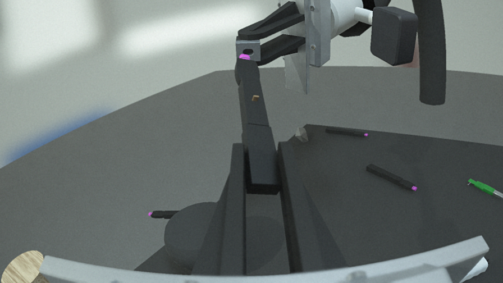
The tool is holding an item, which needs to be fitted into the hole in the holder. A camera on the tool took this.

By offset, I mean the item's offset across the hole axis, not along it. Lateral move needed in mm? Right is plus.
2.3 mm
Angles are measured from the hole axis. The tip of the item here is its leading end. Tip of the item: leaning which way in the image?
Left
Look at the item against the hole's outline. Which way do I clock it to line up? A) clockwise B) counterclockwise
B
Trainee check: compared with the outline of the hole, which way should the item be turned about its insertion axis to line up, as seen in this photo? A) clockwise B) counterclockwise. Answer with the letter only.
B
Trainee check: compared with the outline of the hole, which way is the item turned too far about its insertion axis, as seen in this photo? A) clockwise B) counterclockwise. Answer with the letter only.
A
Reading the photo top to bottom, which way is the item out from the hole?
Toward the bottom
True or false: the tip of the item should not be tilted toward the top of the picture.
True
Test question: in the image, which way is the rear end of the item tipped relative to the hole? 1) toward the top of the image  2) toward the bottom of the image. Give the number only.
2
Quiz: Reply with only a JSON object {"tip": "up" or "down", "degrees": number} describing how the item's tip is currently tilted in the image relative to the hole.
{"tip": "up", "degrees": 16}
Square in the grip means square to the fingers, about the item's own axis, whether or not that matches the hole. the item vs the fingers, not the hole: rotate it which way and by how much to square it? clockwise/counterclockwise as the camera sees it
counterclockwise, 17°
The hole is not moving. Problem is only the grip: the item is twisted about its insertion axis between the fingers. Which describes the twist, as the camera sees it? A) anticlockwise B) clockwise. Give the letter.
B
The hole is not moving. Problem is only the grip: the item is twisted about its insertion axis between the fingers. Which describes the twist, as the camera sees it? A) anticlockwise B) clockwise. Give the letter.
B
